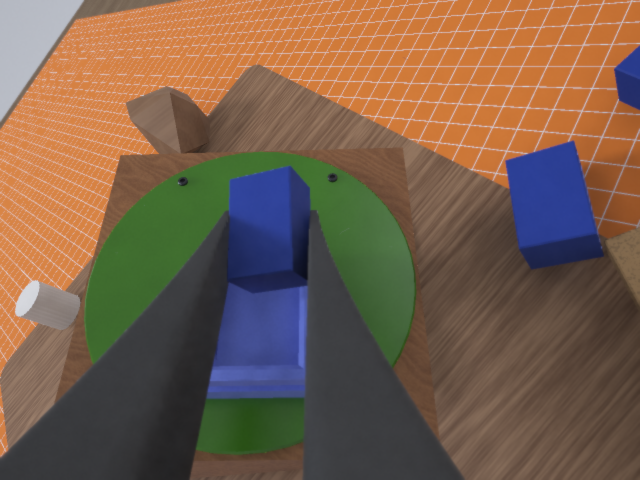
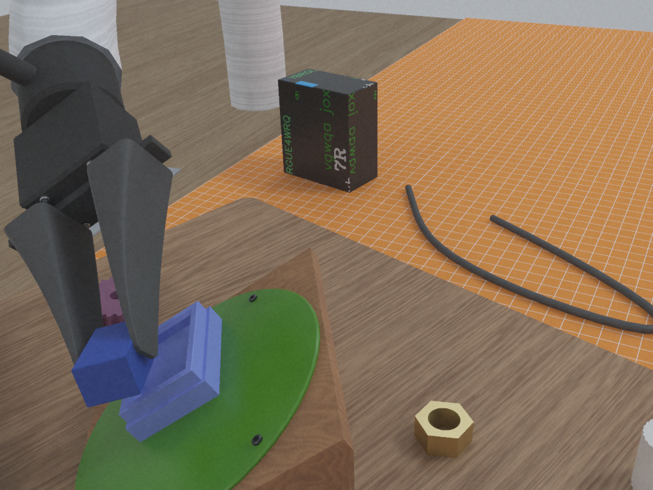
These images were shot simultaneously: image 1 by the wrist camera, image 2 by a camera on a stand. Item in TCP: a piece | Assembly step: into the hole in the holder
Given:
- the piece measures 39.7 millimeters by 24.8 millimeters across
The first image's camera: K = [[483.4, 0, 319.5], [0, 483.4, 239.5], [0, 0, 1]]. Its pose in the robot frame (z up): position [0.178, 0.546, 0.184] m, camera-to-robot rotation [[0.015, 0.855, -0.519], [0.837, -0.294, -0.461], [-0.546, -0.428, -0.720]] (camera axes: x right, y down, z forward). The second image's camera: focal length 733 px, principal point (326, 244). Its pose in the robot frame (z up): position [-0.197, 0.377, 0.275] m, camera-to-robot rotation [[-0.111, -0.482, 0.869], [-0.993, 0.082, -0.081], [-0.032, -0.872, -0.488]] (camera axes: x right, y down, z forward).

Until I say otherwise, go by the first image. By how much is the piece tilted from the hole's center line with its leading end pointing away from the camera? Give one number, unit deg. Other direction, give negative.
5

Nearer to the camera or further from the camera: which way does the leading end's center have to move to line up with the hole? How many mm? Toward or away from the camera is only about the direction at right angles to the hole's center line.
18.7 mm nearer

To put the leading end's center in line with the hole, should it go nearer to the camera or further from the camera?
Nearer

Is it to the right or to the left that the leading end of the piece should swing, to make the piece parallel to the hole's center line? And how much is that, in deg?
21 deg left

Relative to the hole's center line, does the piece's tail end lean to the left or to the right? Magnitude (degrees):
21 deg left

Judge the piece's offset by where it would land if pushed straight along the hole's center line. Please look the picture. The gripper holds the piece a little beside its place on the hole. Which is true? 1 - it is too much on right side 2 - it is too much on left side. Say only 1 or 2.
1

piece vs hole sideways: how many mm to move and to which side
15.1 mm, left
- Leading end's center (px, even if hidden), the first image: (282, 240)
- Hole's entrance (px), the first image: (258, 304)
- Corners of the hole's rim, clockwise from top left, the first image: (223, 252), (299, 251), (298, 363), (211, 364)
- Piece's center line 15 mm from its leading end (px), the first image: (265, 226)
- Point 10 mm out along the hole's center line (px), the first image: (254, 293)
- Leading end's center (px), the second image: (124, 378)
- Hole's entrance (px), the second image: (160, 354)
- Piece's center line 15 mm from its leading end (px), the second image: (113, 351)
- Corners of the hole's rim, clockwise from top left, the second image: (140, 342), (188, 312), (182, 368), (129, 400)
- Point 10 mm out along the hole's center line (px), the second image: (147, 341)
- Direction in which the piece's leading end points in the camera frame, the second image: [0.26, 0.91, 0.34]
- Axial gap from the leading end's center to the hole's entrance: 10.8 mm
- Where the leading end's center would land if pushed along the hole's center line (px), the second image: (139, 392)
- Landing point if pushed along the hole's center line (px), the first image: (284, 253)

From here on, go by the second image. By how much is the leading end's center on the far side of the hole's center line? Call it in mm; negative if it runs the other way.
-14.1

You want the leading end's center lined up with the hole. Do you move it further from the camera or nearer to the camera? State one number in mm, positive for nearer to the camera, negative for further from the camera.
-14.1

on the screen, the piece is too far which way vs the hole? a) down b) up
a

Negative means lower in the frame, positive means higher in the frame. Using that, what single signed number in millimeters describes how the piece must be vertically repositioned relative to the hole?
+19.5 mm
